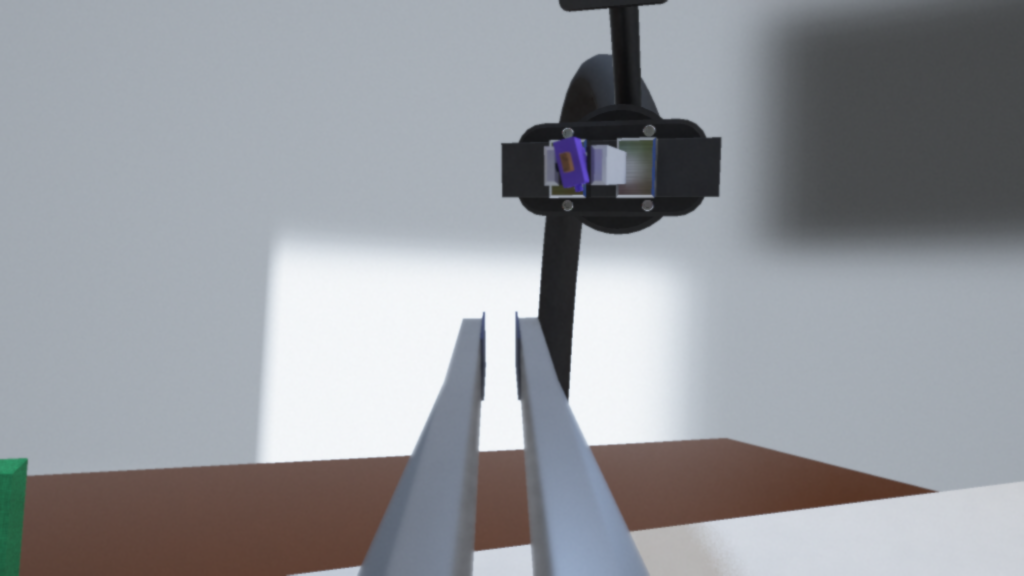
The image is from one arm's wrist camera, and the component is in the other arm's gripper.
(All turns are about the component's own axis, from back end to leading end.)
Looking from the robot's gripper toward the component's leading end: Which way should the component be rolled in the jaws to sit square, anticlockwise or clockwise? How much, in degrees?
14° anticlockwise
